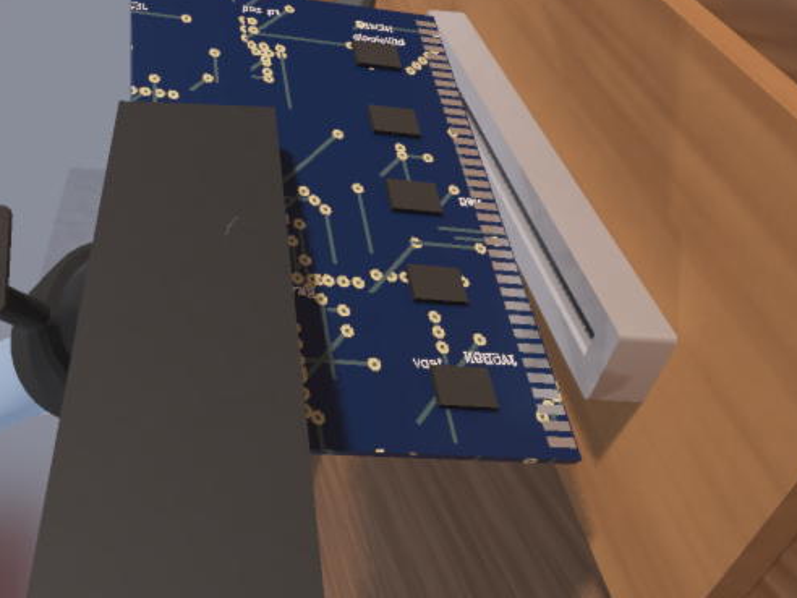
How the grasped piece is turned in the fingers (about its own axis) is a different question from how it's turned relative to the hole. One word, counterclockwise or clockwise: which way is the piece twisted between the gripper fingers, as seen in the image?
clockwise
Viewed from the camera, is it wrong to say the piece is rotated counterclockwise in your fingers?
Yes
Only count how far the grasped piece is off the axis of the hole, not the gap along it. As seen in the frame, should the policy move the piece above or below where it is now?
Above
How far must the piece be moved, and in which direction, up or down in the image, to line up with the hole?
6.1 mm up
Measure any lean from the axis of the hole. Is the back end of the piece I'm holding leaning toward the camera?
Yes.
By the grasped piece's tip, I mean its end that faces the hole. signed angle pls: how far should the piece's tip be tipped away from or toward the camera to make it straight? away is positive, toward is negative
-8°
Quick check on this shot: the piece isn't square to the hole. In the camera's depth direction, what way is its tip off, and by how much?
Away from the camera, 8°
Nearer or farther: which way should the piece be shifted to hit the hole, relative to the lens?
Farther
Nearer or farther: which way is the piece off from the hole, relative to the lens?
Nearer
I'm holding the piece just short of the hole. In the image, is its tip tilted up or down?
Down
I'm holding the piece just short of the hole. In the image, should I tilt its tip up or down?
Up
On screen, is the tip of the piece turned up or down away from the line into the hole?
down
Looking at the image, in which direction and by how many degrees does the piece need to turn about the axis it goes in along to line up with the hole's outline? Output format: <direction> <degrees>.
counterclockwise 17
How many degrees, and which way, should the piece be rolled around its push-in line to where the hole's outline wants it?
17° counterclockwise.
